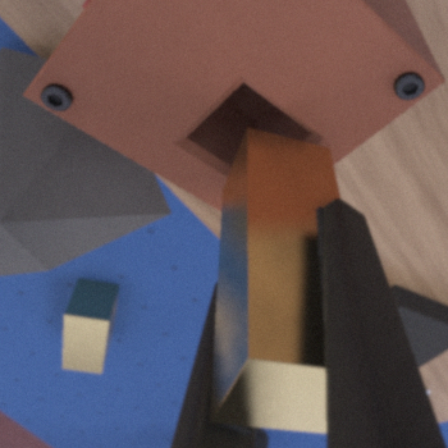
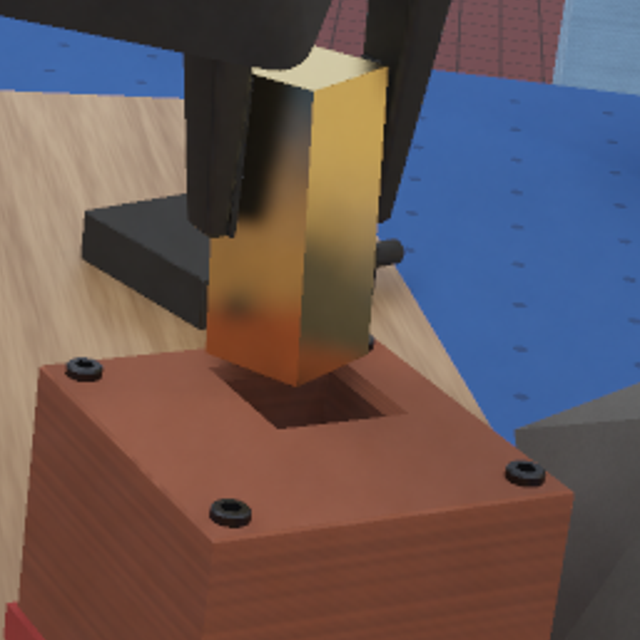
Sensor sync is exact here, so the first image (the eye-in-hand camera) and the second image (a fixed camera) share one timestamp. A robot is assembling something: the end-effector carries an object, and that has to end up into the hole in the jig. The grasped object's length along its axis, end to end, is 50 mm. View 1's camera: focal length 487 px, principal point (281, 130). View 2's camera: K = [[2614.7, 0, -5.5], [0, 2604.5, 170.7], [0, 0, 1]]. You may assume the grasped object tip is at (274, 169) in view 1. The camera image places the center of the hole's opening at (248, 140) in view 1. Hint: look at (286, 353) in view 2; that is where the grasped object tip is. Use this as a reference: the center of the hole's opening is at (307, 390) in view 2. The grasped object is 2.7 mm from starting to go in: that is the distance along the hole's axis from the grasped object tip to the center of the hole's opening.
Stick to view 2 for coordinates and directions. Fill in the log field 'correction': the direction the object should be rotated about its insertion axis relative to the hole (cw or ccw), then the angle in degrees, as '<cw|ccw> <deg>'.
cw 23
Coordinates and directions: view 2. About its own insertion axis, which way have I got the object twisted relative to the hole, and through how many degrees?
Counterclockwise, through 23 degrees.
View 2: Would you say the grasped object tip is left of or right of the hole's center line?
left
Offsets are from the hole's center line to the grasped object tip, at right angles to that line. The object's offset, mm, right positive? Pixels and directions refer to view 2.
-4 mm
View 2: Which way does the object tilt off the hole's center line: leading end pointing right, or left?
right
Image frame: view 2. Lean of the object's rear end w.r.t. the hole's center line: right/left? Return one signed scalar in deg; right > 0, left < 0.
-4
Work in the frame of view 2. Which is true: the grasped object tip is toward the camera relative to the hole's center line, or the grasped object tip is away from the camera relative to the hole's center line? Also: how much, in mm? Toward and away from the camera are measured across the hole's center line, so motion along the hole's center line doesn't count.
away, 8 mm
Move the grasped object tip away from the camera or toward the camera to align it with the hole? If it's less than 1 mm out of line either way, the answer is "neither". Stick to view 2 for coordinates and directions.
toward
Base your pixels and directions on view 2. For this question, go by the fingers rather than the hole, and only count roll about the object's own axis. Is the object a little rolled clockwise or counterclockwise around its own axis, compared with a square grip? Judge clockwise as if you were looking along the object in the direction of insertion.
counterclockwise
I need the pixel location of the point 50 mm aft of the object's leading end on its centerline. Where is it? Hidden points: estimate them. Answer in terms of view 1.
(291, 398)
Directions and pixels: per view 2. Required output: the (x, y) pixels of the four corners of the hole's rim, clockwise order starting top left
(223, 371), (330, 359), (392, 410), (282, 423)
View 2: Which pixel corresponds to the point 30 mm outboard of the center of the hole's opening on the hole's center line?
(328, 219)
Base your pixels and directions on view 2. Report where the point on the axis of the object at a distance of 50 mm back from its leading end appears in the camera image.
(303, 65)
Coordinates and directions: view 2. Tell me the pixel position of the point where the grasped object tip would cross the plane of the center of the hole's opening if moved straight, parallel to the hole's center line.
(285, 368)
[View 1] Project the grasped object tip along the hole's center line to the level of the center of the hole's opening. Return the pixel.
(275, 161)
